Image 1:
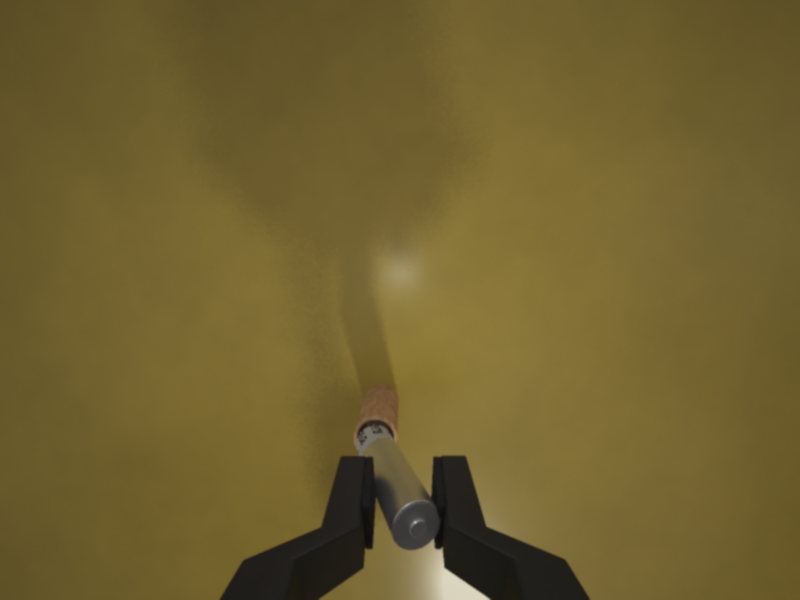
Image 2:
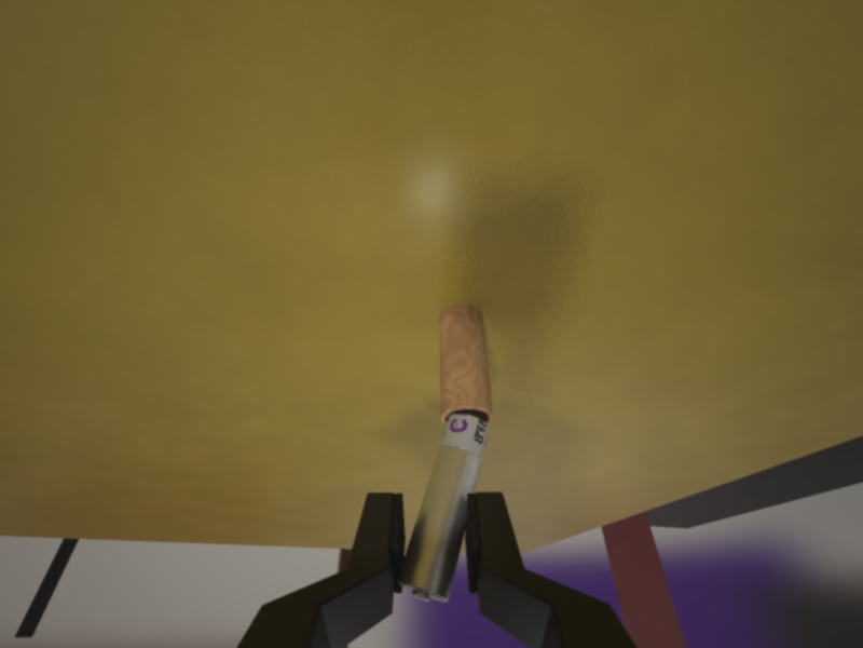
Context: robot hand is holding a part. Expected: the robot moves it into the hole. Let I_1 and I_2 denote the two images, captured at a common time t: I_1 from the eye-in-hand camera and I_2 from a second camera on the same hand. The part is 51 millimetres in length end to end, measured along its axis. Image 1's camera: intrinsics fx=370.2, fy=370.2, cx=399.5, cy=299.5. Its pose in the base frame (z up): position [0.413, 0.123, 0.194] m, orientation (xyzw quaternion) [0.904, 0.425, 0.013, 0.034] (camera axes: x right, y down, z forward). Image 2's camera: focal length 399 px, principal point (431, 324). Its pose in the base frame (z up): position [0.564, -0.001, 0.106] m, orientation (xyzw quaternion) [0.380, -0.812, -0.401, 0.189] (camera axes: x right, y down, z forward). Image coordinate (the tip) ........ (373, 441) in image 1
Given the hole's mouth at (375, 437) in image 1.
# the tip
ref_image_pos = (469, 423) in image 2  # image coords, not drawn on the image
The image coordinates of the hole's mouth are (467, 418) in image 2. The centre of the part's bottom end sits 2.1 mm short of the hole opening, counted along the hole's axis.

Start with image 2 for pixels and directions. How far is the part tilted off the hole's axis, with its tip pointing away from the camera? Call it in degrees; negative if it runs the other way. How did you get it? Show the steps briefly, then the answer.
If it were straight, the part would be seen about 67° from end-on
It's seen about 65° from end-on
Its back end leans 67 - 65 = 2° closer to the camera, so its tip points farther from the camera
So: 2

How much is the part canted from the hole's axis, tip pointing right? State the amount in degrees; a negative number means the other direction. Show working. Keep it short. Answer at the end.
Tip at (469, 423)
50 mm back along its center line: (421, 592)
If it were straight, that would be at (480, 604)
The difference has a component of 57.8 px left
At about 3.79 px/mm, that's 57.8 / 3.79 = 15.3 mm
Its back end leans asin(15.3 / 50) = 18° that way, so its tip points right
So: 18

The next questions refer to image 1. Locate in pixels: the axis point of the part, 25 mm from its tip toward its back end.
(391, 476)

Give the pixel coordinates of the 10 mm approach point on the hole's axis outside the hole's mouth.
(373, 449)

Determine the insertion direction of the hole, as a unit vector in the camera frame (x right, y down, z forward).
[0.01, -0.07, 1.00]

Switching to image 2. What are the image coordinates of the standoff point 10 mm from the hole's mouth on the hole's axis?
(468, 447)

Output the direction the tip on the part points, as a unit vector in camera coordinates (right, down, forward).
[0.31, -0.74, 0.60]

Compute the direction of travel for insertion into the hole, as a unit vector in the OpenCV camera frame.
[0.00, -0.79, 0.61]

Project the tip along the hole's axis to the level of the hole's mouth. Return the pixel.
(468, 417)

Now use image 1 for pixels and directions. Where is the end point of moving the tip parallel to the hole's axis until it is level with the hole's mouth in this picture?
(374, 439)
